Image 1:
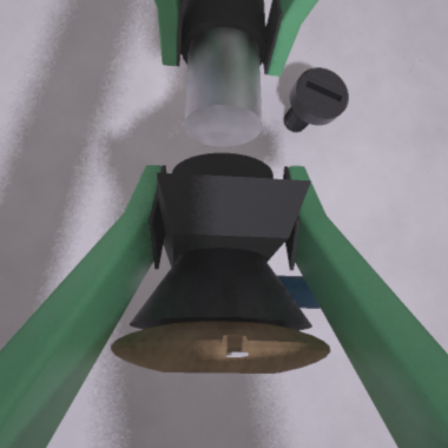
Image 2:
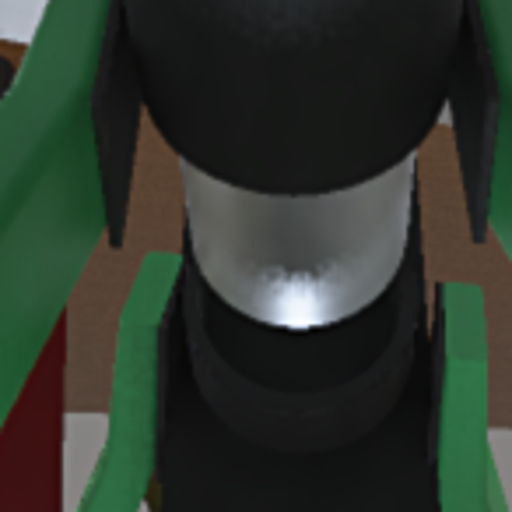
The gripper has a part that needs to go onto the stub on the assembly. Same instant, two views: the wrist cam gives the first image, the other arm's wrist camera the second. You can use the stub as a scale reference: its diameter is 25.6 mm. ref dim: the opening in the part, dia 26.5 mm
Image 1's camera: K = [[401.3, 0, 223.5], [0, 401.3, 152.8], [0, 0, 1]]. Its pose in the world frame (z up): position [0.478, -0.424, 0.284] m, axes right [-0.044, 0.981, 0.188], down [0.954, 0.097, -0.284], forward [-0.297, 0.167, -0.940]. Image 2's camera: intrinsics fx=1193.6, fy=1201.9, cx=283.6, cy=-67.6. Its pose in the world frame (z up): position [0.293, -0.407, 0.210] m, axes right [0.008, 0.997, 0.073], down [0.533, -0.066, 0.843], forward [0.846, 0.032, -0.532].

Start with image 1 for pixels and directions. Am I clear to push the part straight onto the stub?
Yes. It's lined up and straight, so slide it straight on.

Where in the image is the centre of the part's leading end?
(222, 176)

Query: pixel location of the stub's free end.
(223, 127)

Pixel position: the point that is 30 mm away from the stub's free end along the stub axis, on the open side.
(222, 215)

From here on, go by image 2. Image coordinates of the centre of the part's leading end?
(300, 292)

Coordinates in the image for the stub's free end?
(298, 223)

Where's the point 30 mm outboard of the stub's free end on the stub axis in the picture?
(301, 335)

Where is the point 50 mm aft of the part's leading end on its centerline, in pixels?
(303, 439)

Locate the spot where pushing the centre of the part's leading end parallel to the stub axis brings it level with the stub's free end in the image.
(298, 223)

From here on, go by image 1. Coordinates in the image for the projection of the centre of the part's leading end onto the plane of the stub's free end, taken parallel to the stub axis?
(223, 127)
